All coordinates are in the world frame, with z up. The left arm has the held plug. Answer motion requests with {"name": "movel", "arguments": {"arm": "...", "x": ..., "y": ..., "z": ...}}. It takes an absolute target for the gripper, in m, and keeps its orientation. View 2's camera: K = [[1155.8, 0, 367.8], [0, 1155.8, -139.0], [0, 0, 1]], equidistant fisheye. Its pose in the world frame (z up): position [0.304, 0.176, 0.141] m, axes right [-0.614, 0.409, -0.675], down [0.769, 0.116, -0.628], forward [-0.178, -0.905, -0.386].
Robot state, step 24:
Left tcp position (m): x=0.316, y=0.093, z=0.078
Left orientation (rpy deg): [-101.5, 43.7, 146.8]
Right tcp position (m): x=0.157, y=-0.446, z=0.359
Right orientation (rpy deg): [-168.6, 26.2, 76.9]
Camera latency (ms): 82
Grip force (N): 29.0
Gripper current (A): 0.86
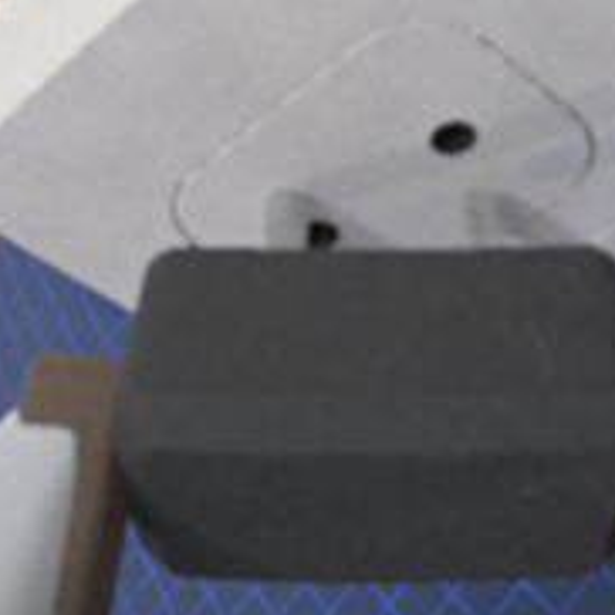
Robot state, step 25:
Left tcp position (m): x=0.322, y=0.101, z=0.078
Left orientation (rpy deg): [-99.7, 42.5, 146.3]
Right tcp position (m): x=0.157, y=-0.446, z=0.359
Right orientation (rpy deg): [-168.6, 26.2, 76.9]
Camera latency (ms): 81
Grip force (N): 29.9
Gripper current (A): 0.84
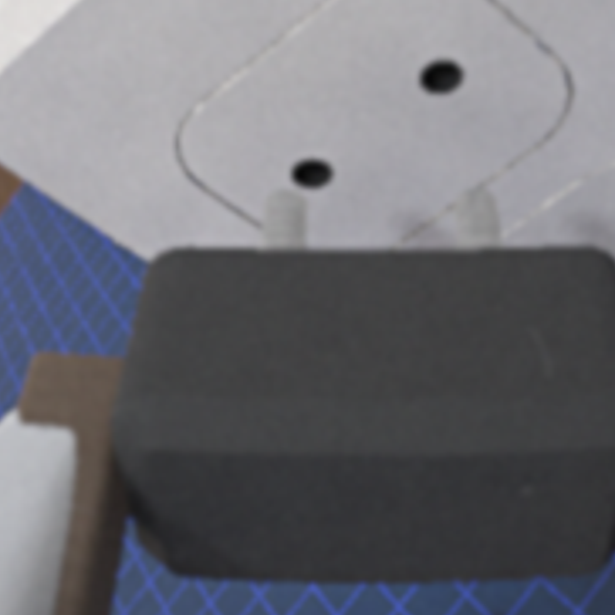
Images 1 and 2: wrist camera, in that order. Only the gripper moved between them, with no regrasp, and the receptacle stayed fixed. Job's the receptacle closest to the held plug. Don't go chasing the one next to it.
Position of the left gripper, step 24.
x=0.316, y=0.093, z=0.078
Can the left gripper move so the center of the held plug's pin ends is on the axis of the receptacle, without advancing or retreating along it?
{"name": "movel", "arguments": {"arm": "left", "x": 0.321, "y": 0.101, "z": 0.078}}
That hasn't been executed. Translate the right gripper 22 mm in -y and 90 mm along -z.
{"name": "movel", "arguments": {"arm": "right", "x": 0.157, "y": -0.468, "z": 0.269}}
